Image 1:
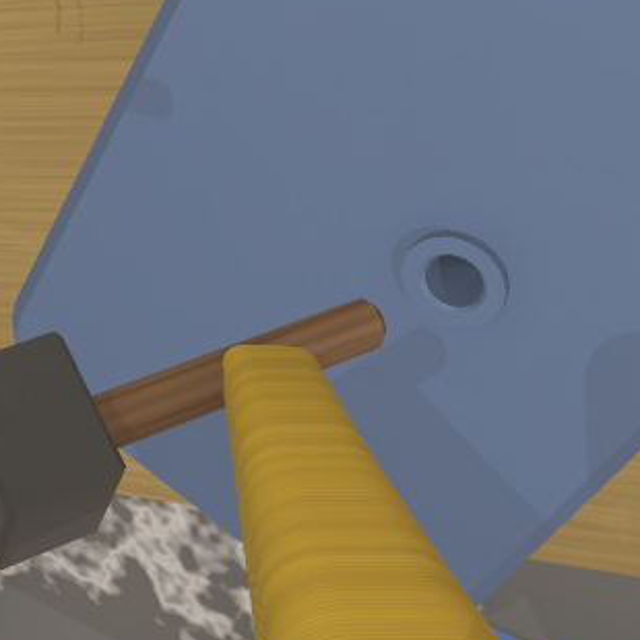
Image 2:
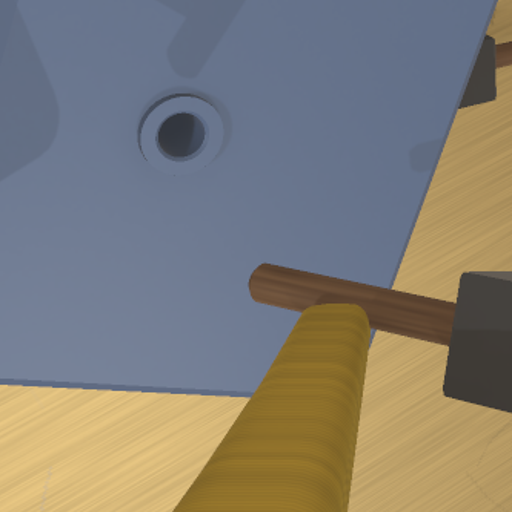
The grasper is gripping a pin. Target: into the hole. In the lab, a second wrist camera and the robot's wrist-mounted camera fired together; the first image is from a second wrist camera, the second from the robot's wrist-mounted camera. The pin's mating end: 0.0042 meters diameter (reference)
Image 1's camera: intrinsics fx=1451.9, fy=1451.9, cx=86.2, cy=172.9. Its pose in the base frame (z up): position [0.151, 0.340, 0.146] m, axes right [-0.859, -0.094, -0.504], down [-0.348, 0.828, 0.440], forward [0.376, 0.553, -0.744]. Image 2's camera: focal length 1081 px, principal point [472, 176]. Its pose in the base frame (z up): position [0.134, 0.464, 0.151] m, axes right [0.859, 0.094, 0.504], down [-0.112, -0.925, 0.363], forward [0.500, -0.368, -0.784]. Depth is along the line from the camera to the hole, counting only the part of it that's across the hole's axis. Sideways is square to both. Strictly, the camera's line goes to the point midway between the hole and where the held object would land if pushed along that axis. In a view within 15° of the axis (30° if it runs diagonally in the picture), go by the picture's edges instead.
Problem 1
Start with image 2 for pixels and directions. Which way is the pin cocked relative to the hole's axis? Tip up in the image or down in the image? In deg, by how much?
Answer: down, 3 degrees
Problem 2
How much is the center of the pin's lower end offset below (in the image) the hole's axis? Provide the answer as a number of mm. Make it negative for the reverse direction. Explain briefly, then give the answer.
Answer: Tip at [256, 281], hole at [182, 136]
Gap along the axis ≈ 21.1 mm
Pushed straight in, it lands at [195, 204]
Its miss has a component of 69.5 px down in the image
Scale that way ≈ 7.75 px/mm
Offset = 69.5 / 7.75 = 9.0 mm
So: 9.0
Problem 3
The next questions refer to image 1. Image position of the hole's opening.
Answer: [452, 283]
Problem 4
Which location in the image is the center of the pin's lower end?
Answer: [375, 320]
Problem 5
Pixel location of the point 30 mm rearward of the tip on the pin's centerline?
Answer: [25, 452]
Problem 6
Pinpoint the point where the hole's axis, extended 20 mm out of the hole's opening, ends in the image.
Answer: [374, 405]
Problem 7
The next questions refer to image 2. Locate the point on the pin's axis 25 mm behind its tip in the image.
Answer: [470, 328]
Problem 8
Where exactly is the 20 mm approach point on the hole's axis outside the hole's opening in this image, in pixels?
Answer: [240, 201]
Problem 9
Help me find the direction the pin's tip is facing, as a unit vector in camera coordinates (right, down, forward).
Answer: [-0.89, -0.14, 0.43]
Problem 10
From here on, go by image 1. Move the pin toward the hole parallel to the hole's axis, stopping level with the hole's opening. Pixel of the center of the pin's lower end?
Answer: [459, 198]
